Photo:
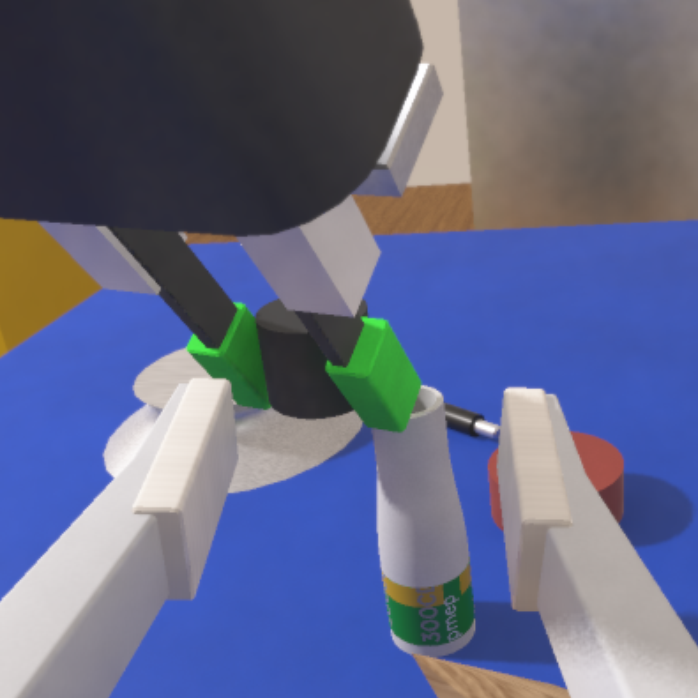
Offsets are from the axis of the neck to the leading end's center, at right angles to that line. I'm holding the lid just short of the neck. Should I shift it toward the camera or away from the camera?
I should shift it away from the camera.
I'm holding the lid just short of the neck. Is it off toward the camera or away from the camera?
It's off toward the camera.
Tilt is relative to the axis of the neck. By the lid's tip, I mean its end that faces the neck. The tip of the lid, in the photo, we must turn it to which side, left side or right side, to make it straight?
right
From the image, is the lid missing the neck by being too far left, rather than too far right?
Yes
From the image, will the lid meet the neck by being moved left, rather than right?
No
